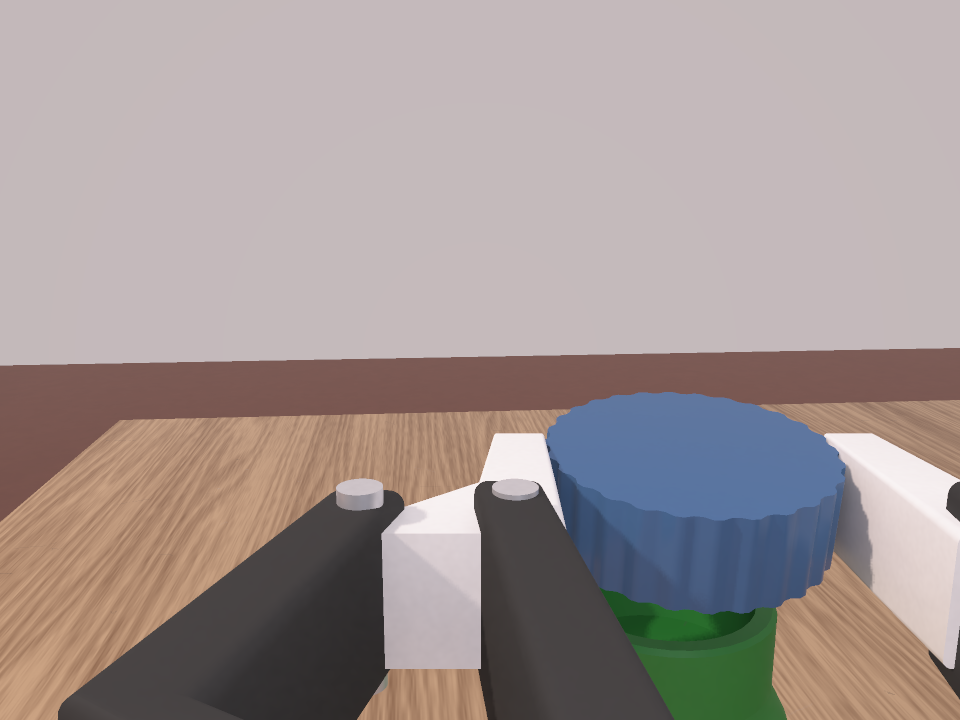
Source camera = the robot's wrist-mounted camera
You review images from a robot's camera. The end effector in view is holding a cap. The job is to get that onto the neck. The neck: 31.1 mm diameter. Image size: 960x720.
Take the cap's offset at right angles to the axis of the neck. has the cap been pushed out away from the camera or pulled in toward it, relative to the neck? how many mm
pulled in toward the camera, 5.5 mm
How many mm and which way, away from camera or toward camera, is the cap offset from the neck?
5.5 mm toward the camera.
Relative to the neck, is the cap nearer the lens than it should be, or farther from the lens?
Nearer
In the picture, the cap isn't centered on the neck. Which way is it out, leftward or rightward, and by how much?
Rightward, 2.3 mm
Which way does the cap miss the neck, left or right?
right
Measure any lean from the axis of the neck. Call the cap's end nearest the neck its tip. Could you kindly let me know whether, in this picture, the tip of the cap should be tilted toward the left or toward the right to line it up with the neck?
The tip should be tilted toward the right.
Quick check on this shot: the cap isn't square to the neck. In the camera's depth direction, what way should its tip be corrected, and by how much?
Toward the camera, 7°
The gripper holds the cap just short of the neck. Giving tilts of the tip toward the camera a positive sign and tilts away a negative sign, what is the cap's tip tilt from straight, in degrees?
-7°
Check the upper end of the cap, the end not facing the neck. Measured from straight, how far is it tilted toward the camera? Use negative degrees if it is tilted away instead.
7°
